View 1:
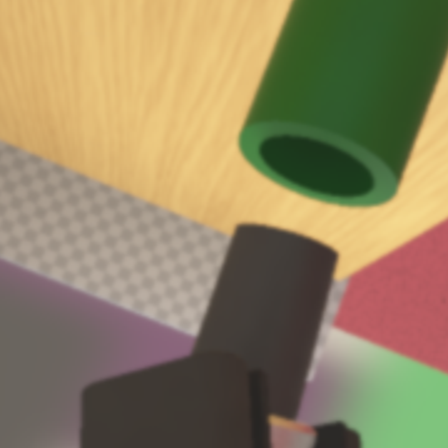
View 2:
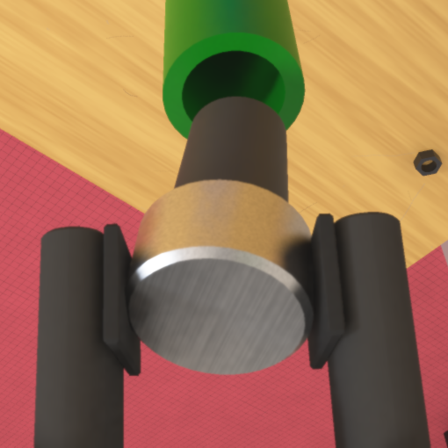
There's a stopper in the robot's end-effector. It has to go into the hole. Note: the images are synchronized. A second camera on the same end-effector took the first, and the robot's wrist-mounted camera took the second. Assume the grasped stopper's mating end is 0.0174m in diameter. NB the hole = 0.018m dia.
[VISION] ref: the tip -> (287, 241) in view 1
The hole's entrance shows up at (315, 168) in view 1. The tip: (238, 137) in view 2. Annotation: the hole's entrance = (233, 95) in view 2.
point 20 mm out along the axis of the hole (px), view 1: (268, 292)
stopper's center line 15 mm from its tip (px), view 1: (257, 339)
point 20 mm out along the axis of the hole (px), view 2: (239, 167)
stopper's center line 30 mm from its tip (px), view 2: (221, 269)
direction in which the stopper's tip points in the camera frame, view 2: [0.14, -0.66, 0.73]
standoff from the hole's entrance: 12 mm
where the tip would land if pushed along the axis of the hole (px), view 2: (234, 96)
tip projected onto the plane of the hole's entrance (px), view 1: (315, 167)

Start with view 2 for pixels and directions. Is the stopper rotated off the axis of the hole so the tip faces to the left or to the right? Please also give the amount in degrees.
right, 7 degrees

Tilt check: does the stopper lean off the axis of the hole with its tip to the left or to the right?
right

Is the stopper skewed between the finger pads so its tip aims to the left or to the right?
right

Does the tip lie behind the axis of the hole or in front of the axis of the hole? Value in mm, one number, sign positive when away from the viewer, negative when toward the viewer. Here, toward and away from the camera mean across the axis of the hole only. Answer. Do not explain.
0
